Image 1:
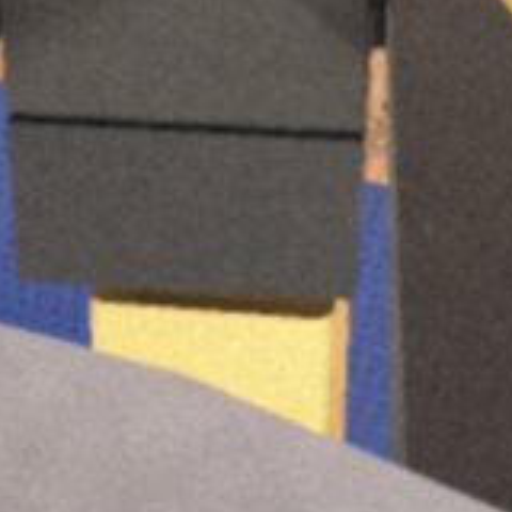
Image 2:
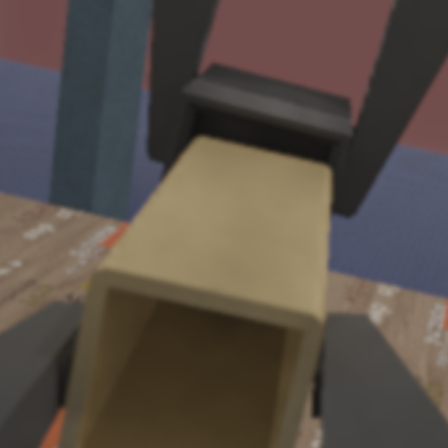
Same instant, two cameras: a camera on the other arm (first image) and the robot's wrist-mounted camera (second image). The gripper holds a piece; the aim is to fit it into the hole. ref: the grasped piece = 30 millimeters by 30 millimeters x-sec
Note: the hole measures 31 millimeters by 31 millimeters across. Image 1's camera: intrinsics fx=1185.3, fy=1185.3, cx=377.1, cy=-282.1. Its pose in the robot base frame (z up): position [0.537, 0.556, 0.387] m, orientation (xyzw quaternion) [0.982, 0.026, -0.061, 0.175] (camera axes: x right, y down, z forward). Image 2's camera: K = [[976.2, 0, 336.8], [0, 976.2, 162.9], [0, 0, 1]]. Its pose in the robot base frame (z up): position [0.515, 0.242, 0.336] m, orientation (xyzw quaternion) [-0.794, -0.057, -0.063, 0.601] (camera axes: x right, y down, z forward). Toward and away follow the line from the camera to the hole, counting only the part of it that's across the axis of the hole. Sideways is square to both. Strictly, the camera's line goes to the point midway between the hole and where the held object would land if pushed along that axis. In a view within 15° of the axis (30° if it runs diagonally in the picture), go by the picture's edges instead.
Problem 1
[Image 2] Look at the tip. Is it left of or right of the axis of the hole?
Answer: right

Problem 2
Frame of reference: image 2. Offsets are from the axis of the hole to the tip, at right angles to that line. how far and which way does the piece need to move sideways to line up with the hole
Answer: 2.1 mm left

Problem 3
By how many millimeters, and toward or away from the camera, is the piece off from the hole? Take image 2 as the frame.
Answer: 1.8 mm away from the camera.

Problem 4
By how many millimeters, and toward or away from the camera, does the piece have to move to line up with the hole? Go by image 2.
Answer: 1.8 mm toward the camera.

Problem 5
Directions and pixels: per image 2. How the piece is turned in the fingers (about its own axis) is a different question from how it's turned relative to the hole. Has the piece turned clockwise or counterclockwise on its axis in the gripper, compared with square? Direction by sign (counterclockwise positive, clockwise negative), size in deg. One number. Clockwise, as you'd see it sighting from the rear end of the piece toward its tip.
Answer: -11.0
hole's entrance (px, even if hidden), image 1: (214, 178)
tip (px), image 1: (231, 224)
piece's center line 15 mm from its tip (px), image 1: (231, 316)
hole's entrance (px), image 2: (246, 196)
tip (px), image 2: (248, 218)
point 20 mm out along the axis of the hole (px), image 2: (236, 221)
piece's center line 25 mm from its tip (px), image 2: (236, 254)
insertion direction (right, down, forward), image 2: [0.00, -0.22, 0.98]
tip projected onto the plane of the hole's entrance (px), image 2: (252, 207)
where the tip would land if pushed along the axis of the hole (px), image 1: (231, 168)

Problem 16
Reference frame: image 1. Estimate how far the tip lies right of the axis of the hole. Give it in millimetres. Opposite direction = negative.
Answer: 2.2

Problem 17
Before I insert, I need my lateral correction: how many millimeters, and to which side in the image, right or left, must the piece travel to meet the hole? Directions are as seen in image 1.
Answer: 2.2 mm, left
